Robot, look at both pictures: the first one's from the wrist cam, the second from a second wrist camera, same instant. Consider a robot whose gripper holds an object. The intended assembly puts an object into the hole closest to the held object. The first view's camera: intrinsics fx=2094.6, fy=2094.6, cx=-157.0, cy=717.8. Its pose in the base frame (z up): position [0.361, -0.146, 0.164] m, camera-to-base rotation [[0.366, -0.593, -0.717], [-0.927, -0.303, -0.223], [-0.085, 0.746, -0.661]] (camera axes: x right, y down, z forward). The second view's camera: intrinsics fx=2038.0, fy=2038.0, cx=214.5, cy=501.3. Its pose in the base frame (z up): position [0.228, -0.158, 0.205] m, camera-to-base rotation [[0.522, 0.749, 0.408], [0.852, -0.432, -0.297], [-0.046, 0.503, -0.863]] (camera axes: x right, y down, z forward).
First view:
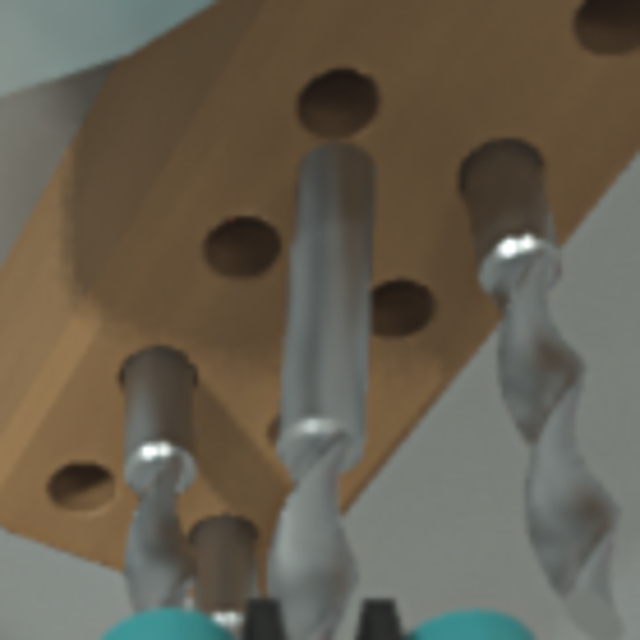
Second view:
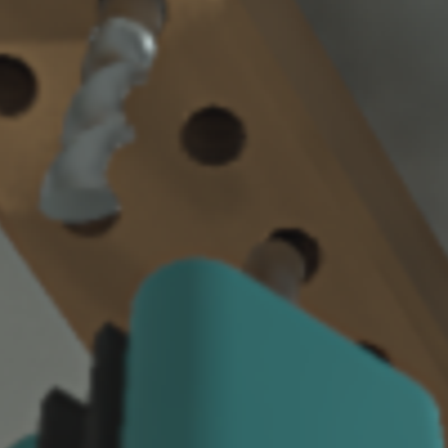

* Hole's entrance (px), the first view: (338, 107)
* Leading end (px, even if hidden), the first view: (336, 167)
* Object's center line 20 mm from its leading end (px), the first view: (324, 372)
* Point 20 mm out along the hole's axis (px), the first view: (359, 275)
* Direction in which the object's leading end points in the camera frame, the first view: [0.17, -0.82, 0.55]
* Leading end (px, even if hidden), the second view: (274, 267)
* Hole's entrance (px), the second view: (289, 258)
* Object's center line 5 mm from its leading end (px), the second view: (270, 282)
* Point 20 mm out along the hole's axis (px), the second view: (286, 352)
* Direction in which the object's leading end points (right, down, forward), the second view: [0.10, -0.37, 0.92]
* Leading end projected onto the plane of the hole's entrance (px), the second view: (275, 246)
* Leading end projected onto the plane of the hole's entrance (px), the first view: (331, 128)
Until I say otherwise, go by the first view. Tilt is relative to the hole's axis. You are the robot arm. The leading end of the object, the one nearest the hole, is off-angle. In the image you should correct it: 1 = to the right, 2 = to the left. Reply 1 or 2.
2
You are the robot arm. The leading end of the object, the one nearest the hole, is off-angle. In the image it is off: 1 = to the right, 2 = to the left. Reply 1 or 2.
1
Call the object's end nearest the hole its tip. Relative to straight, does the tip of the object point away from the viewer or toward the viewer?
toward
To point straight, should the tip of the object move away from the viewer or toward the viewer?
away
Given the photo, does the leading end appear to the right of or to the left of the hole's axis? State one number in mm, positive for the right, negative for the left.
-1
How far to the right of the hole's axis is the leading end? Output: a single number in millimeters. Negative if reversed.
-1
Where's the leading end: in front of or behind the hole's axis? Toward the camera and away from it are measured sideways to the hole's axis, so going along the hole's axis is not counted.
Behind
